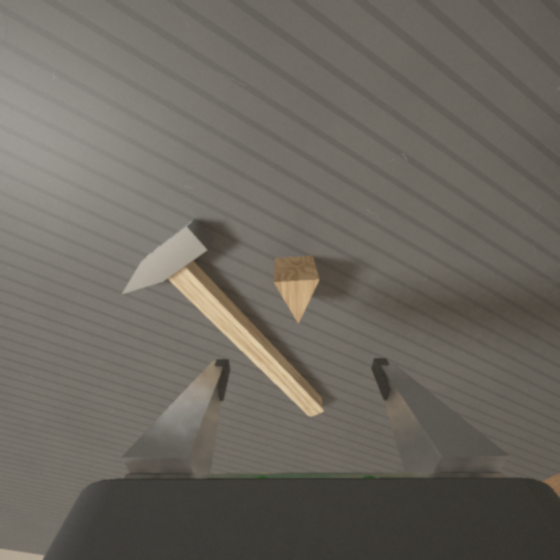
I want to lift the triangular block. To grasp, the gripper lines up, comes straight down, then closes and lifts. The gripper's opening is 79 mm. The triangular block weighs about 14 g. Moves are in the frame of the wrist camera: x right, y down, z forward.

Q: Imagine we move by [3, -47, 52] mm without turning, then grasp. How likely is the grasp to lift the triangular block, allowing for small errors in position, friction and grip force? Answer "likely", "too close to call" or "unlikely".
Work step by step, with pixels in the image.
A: Open fingertips: [246, 279] and [350, 278]
Their height above the table: 24 mm
Way in: clear.
The fingers overlap it by 17 mm from their tips.
Width at the pads: 27 mm
Once gripped, the pads press on it about 25° from head-on.
Weight: about 14 g
Center of mass: [295, 282], 5 mm horizontally from the middle of where it's gripped
The pads can hold that.
Answer: likely

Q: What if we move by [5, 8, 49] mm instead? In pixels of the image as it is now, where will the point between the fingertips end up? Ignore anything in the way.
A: [302, 352]

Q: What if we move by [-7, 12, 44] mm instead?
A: [286, 361]

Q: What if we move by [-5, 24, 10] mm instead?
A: [291, 399]

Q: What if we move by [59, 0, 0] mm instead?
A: [406, 363]
